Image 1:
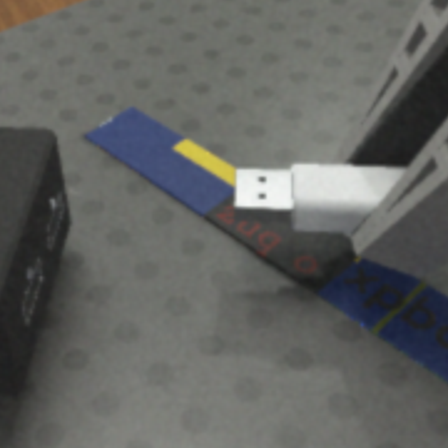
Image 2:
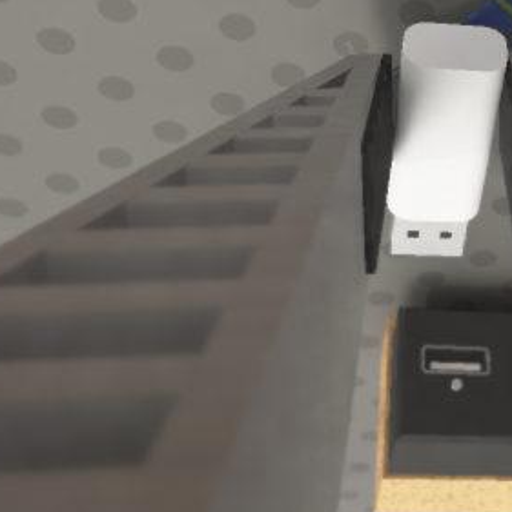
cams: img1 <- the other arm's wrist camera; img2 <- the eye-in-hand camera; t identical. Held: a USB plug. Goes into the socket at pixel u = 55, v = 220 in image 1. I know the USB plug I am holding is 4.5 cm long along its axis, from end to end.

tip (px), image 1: (234, 194)
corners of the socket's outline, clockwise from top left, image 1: (60, 193), (62, 208), (50, 248), (47, 233)
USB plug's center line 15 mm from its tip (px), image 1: (306, 197)
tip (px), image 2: (426, 244)
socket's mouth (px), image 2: (456, 360)
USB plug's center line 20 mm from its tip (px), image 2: (438, 165)
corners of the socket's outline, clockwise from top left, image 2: (424, 347), (486, 350), (487, 372), (424, 370)
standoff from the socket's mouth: 37.7 mm
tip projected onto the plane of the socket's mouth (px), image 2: (401, 360)
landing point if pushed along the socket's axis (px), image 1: (65, 185)

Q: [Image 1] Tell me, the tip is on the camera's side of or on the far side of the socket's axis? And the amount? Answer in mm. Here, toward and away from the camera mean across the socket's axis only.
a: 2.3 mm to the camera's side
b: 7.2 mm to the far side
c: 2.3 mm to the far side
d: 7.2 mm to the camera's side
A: b

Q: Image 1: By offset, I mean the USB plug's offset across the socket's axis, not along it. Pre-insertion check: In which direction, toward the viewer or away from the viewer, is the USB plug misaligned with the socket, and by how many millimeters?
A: Away from the viewer, 7.2 mm

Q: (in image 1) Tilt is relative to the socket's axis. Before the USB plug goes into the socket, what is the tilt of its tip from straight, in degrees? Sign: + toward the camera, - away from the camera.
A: +2°

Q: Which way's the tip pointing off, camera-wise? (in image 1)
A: Toward the camera.
